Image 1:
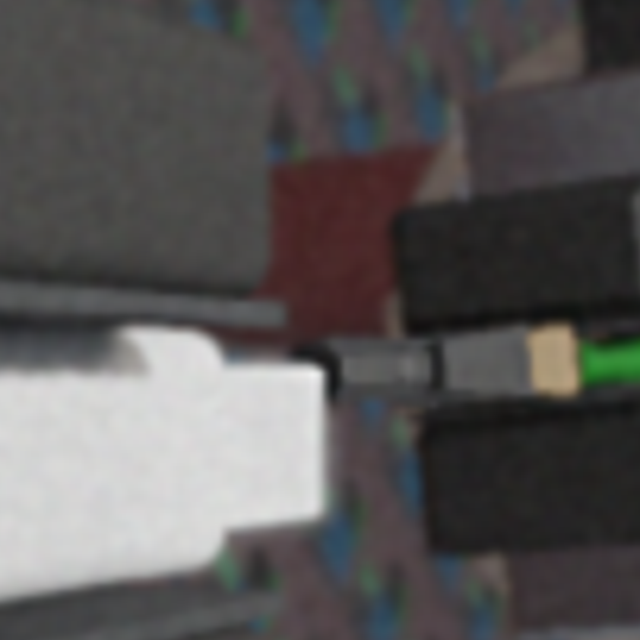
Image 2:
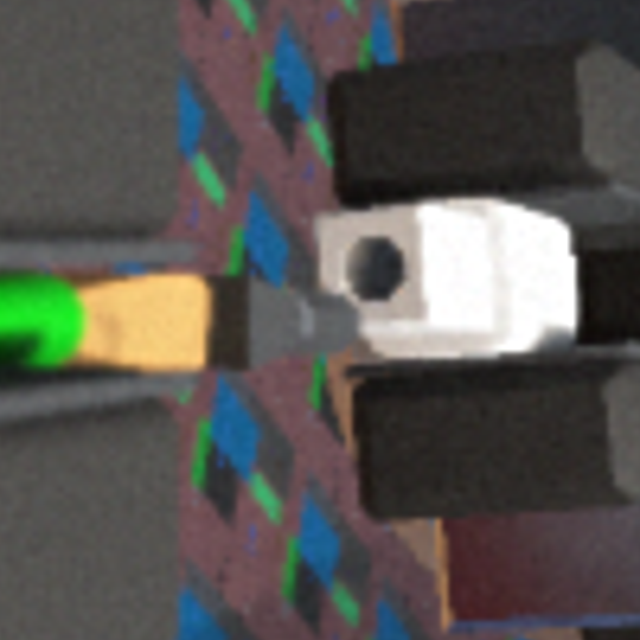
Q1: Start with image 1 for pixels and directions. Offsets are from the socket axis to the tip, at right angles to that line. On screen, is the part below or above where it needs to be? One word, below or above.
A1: above
